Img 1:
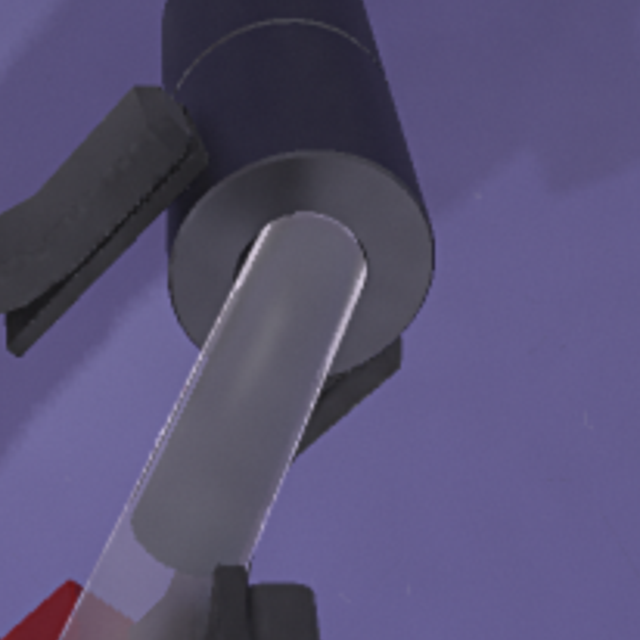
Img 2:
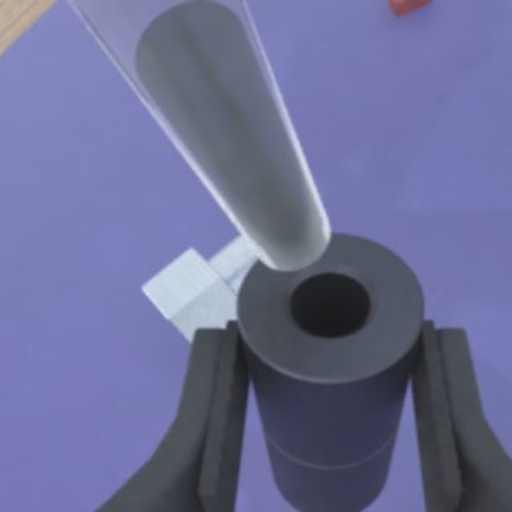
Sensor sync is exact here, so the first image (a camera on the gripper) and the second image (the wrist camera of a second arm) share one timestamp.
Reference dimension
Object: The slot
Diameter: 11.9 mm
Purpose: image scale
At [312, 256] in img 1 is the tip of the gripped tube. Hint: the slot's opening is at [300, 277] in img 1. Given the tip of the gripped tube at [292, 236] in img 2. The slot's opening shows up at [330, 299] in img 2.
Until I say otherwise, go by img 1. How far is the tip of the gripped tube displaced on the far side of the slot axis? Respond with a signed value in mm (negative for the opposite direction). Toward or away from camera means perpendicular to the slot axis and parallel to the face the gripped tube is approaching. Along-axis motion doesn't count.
-7

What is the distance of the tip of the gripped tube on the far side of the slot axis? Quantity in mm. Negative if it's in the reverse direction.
-7

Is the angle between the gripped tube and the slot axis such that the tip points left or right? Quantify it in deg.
21.6 degrees right

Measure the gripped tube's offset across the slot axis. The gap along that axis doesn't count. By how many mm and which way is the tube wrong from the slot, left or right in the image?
1 mm right

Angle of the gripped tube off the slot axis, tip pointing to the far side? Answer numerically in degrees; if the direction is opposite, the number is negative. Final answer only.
-2.4

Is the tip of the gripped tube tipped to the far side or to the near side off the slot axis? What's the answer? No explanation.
near side
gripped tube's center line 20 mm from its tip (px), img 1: [248, 398]
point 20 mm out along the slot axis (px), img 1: [319, 395]
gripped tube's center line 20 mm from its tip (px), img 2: [250, 160]
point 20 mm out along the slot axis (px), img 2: [330, 195]
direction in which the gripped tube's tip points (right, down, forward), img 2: [0.16, 0.23, 0.96]
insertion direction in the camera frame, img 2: [0.00, 0.55, 0.84]
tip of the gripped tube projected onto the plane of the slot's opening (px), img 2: [295, 273]
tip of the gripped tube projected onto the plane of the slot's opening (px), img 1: [304, 214]
